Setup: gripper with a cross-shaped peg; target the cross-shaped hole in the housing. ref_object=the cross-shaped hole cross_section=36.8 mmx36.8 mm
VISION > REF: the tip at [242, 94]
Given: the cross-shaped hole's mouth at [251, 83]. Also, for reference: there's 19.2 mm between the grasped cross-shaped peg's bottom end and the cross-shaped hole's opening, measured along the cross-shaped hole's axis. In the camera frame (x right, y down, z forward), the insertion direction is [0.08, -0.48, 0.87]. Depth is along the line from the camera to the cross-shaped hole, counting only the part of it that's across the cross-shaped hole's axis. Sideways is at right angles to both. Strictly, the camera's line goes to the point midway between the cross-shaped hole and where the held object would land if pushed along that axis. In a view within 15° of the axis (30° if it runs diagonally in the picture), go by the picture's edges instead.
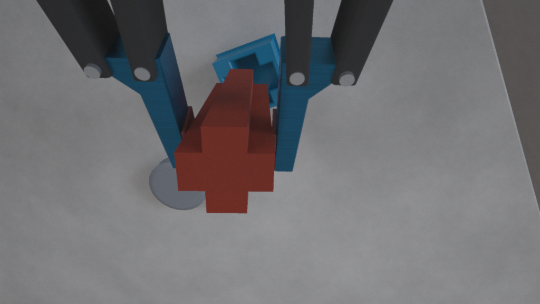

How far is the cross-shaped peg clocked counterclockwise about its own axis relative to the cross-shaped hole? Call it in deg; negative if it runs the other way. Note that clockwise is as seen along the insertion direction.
-21
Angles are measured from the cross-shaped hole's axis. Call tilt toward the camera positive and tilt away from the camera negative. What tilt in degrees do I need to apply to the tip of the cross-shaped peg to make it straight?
+7°
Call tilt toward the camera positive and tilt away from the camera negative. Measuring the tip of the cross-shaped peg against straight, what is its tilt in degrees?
-7°
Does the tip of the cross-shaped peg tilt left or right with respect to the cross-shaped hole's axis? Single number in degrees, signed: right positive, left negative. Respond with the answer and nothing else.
-4
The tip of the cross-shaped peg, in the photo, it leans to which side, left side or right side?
left
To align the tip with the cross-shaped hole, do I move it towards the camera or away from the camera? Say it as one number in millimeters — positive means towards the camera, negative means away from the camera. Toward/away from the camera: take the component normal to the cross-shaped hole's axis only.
3.9
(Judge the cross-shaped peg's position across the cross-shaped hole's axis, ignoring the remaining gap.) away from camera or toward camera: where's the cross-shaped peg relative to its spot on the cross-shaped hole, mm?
away from camera, 3.9 mm
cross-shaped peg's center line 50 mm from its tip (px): [237, 118]
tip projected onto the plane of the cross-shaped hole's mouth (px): [246, 86]
